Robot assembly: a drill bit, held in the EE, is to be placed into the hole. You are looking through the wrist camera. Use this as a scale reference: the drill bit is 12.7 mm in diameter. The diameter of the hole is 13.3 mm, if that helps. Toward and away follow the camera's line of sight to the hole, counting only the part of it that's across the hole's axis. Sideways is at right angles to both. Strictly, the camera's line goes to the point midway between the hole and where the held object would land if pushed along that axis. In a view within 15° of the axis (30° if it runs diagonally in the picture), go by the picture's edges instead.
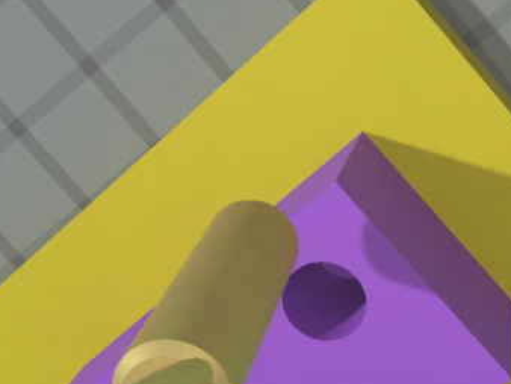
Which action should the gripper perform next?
Tilt the drill bit's tail end 2° left, pivoting on its leading end. Move the drill bit 13.2 mm right and 10.8 mm away from the camera. Then guide it straight in.

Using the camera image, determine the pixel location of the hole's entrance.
x=324, y=301

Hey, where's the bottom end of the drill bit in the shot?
x=254, y=240

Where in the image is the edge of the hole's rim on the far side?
x=305, y=335

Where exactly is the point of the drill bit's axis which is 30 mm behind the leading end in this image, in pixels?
x=207, y=329

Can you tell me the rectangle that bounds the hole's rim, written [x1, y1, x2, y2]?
[282, 261, 366, 340]

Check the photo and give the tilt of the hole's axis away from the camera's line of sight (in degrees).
25°

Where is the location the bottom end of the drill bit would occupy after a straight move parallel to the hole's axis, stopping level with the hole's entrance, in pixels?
x=279, y=203
